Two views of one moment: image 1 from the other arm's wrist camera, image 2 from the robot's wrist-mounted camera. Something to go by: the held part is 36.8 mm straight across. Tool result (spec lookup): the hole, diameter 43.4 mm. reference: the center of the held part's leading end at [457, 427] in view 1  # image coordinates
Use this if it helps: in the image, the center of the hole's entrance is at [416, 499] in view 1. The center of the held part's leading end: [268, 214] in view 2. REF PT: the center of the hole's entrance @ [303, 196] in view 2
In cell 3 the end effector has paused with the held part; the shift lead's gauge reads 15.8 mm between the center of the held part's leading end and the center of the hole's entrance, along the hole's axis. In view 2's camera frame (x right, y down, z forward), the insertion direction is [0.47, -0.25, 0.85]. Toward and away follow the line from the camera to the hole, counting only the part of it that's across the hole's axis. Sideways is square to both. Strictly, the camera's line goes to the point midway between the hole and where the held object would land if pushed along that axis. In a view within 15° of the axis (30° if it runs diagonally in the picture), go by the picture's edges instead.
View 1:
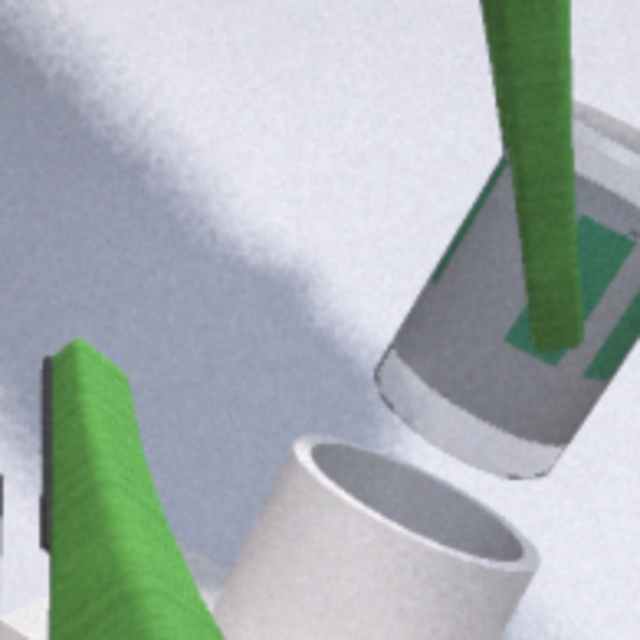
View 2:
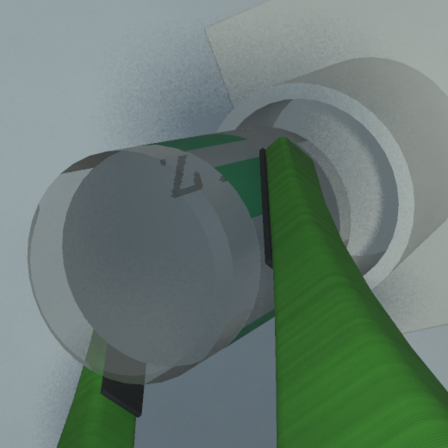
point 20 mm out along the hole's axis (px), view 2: [264, 220]
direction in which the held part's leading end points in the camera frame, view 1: [-0.41, 0.82, 0.39]
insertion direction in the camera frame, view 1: [-0.38, 0.88, 0.27]
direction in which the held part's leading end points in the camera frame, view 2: [0.42, -0.13, 0.90]
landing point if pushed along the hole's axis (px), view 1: [419, 500]
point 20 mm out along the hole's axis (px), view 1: [464, 406]
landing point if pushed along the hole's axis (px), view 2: [299, 196]
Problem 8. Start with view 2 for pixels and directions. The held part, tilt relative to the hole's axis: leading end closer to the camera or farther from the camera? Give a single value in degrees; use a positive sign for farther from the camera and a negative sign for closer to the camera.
+7
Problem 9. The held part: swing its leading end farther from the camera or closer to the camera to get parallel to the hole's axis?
closer
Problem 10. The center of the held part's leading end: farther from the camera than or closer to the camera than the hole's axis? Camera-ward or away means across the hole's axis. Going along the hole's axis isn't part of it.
farther
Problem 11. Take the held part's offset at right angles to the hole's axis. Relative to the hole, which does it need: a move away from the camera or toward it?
toward
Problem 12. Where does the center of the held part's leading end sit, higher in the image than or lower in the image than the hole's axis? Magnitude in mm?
higher, 0.5 mm
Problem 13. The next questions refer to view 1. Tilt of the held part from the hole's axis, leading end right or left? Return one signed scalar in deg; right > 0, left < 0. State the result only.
-5
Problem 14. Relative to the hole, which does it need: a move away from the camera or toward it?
toward
